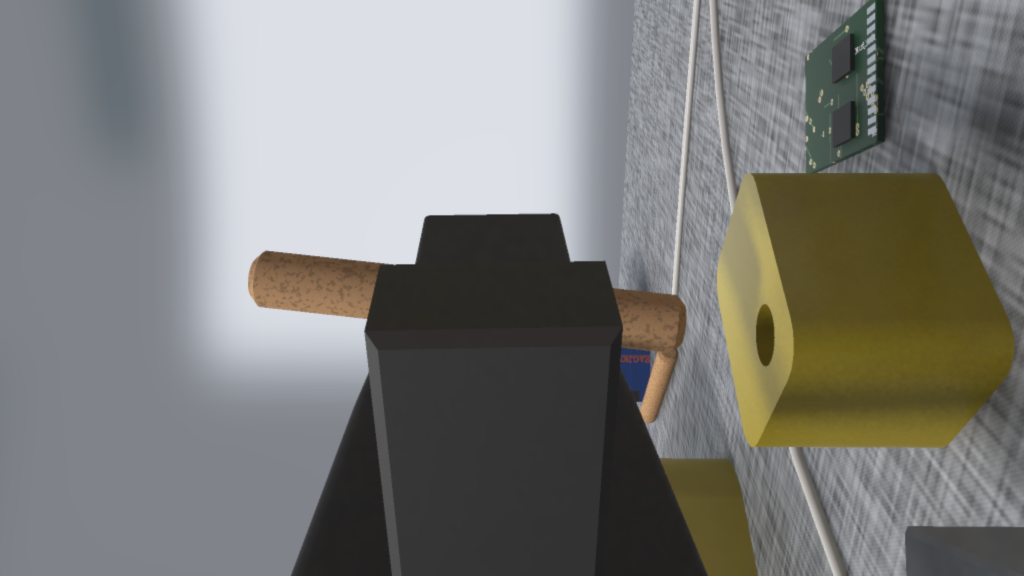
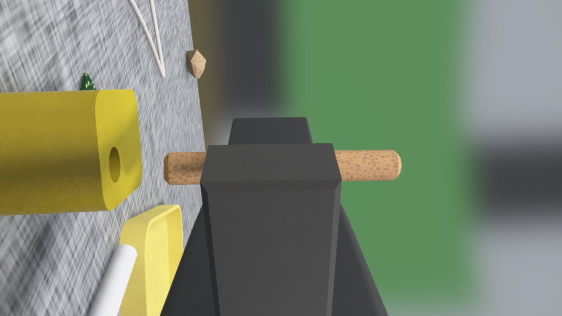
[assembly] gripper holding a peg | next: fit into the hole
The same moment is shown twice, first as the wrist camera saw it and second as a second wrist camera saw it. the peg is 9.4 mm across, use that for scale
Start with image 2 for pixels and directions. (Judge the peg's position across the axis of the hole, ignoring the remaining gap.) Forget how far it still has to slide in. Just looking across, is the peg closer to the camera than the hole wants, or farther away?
farther away

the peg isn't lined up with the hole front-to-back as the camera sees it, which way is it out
back, away from the camera

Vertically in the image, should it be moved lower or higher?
Higher

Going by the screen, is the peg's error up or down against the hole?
The error is down on the screen.

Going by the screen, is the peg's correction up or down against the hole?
The correction is up on the screen.

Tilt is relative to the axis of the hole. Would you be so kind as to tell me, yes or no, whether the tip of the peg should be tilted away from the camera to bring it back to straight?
Yes

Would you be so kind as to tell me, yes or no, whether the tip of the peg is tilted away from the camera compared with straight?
No
